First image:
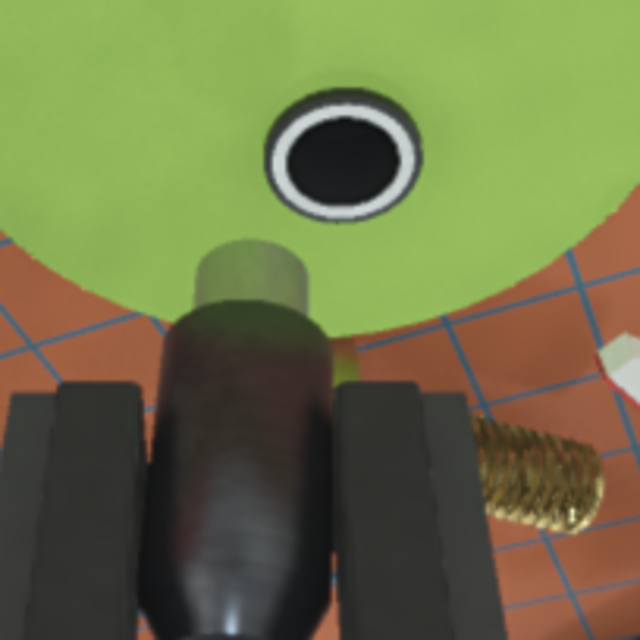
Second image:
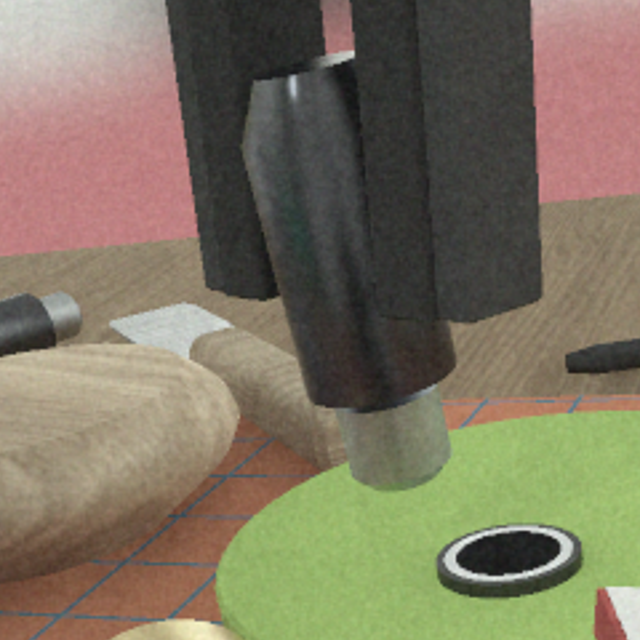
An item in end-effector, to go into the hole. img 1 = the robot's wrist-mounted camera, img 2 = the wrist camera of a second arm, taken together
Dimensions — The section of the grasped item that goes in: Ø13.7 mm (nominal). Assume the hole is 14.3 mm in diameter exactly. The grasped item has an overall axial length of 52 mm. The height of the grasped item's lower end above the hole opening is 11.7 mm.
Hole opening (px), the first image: (343, 163)
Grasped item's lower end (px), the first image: (253, 266)
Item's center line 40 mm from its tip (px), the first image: (235, 552)
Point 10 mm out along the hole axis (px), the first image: (345, 216)
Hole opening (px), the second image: (508, 552)
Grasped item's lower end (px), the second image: (404, 476)
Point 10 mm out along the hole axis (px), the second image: (500, 483)
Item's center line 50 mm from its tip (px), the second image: (312, 87)
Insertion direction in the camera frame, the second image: [0.15, 0.89, 0.44]
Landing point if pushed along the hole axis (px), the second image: (416, 555)
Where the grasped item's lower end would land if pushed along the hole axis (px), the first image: (254, 203)
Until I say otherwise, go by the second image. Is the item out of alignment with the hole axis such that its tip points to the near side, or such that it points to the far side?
Far side
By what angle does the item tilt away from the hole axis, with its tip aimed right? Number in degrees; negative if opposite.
4
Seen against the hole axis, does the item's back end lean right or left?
Left
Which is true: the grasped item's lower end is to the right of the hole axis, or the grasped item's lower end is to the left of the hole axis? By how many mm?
Left, 12.3 mm
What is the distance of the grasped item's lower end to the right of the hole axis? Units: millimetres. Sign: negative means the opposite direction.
-12.3
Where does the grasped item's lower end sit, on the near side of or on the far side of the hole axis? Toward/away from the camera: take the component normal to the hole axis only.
Far side
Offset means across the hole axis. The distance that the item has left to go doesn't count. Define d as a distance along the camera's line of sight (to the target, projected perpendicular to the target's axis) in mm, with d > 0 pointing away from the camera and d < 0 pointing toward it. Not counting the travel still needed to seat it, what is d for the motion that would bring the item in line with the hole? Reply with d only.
-3.1
